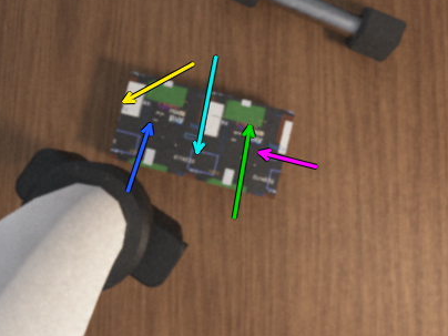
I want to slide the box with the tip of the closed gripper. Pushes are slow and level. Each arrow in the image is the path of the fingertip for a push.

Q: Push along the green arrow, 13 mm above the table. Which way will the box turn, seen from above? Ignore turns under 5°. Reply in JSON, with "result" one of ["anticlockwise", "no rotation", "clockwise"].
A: {"result": "anticlockwise"}
